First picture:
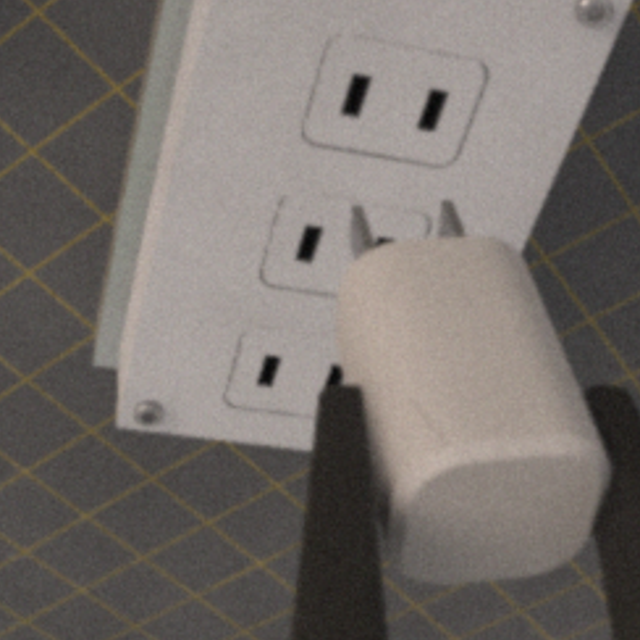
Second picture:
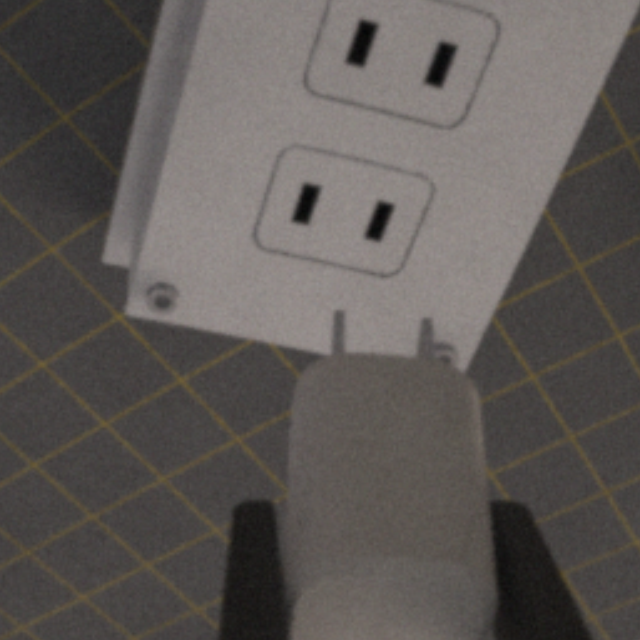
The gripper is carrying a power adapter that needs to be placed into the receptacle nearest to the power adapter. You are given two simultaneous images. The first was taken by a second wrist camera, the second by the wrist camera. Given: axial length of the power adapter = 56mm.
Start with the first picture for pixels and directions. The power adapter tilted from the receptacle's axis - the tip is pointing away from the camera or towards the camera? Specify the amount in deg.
0.0°
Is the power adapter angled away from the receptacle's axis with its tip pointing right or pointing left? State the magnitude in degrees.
left, 4.6°
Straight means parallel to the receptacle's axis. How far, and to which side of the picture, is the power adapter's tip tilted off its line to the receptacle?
4.6° to the left
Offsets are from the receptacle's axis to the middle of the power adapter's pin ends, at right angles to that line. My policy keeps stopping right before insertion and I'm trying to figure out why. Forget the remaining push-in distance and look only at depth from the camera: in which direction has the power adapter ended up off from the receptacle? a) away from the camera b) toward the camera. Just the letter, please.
b
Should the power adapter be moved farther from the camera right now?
Yes
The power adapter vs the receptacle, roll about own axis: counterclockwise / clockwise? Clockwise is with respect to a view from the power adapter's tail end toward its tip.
counterclockwise
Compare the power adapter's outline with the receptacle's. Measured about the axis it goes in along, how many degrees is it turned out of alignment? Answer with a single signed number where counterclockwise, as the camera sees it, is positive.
+13.0 degrees
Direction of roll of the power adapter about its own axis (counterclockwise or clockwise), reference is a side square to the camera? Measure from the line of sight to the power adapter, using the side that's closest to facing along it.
clockwise
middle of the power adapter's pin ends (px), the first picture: (400, 219)
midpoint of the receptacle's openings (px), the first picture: (394, 103)
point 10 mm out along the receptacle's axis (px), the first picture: (402, 137)
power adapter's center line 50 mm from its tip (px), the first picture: (487, 479)
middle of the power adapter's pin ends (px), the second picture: (381, 328)
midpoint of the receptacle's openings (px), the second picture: (343, 212)
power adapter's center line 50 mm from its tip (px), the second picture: (385, 591)
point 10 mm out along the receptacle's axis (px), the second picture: (348, 245)
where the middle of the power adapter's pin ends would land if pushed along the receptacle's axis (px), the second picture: (361, 215)
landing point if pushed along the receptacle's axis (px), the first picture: (374, 101)
